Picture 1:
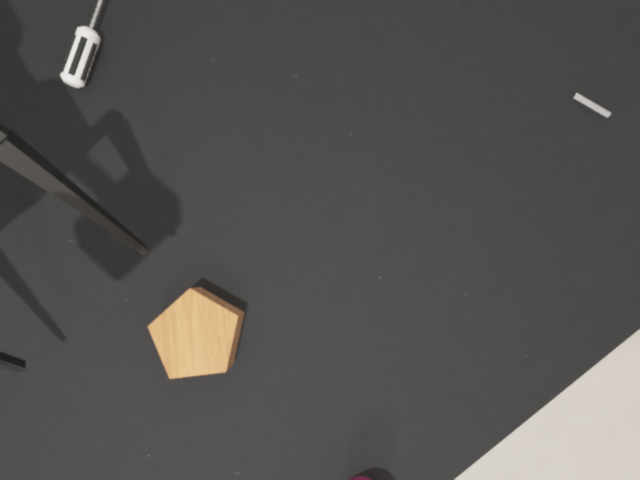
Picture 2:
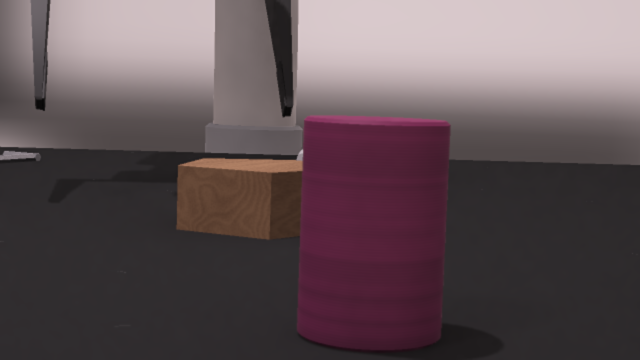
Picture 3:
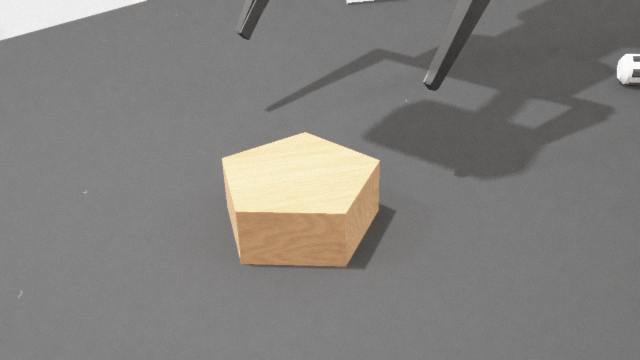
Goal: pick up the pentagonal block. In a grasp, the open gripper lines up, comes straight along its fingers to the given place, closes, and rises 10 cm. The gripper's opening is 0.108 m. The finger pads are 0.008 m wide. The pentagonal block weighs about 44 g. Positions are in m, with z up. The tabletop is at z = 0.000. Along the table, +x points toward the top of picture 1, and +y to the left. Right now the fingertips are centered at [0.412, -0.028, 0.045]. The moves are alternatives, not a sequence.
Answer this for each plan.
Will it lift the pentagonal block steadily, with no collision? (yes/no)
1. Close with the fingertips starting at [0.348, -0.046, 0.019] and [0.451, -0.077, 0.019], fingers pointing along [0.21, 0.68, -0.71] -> no
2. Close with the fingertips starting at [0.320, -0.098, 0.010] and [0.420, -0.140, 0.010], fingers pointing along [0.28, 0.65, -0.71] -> no
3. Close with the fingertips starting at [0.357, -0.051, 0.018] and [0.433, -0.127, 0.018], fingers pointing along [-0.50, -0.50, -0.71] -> yes
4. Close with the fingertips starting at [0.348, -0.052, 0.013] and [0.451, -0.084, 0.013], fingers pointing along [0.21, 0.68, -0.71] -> no
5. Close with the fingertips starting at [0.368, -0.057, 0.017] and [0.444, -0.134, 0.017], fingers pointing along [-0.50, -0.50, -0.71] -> yes
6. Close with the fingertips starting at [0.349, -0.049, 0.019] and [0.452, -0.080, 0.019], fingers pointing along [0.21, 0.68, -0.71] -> no
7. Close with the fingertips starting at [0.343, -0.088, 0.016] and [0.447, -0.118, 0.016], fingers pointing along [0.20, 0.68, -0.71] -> yes
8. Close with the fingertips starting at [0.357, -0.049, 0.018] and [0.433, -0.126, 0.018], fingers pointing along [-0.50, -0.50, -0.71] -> yes
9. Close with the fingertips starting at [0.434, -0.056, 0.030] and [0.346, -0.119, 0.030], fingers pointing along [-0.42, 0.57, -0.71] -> no
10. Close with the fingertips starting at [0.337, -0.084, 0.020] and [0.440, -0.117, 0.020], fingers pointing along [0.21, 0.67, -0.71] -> yes
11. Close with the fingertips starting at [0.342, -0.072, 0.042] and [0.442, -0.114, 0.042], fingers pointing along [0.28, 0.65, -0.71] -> no
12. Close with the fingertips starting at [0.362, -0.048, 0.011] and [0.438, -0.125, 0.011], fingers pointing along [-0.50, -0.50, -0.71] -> yes
